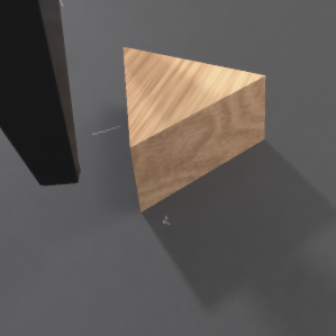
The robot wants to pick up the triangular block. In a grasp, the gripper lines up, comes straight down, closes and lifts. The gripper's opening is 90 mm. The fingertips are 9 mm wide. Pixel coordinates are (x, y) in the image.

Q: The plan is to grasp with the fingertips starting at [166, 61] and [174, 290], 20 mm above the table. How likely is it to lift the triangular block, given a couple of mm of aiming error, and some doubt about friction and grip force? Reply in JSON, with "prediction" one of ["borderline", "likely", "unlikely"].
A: {"prediction": "borderline"}
